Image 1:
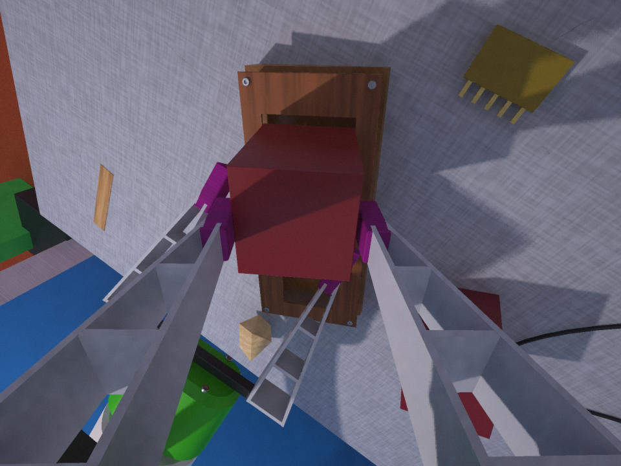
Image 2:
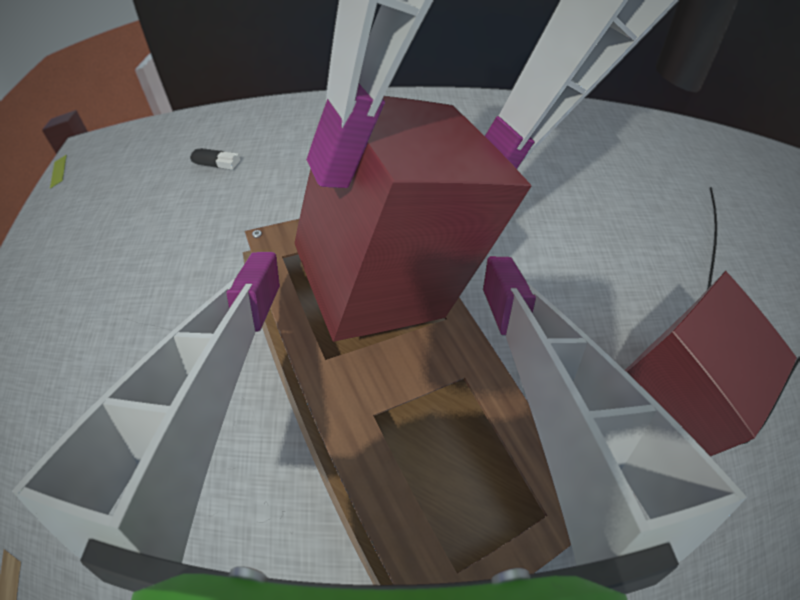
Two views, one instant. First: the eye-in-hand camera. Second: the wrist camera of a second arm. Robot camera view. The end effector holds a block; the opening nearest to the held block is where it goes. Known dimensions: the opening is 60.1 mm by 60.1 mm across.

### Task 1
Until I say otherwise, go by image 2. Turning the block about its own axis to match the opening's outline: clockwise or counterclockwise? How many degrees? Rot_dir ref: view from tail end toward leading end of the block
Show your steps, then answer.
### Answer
Across its leading end, its midline runs from (311, 289) to (418, 273)
Matched to the opening, that would run from (312, 290) to (417, 272)
So it's rolled about 2° clockwise
=> 2° counterclockwise

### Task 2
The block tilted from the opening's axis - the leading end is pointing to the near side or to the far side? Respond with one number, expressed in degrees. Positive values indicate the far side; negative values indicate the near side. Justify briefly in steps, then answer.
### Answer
If it were straight, the block would be seen about 40° from end-on
It's seen about 44° from end-on
Its tail end leans 44 - 40 = 4° to the far side, so its leading end points to the near side
=> -4

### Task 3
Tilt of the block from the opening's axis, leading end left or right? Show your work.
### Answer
Leading end at (368, 280)
50 mm back along its center line: (404, 194)
If it were straight, that would be at (386, 195)
The difference has a component of 17.1 px right
At about 2.7 px/mm, that's 17.1 / 2.7 = 6.3 mm
Its tail end leans asin(6.3 / 50) = 7° that way, so its leading end points left
=> Left
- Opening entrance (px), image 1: (307, 163)
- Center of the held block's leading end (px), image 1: (307, 169)
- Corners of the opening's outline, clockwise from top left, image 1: (261, 113), (356, 117), (349, 208), (267, 200)
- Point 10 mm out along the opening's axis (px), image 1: (304, 168)
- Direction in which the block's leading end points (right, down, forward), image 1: [0.07, -0.52, 0.85]
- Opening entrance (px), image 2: (362, 286)
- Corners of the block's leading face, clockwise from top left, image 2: (294, 244), (395, 234), (444, 318), (332, 342)
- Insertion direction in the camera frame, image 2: [-0.19, 0.60, 0.78]
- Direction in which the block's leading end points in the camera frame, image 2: [-0.32, 0.62, 0.72]
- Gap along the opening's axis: 6.0 mm
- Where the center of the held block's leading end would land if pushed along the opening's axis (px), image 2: (366, 288)
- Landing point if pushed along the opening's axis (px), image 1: (309, 166)
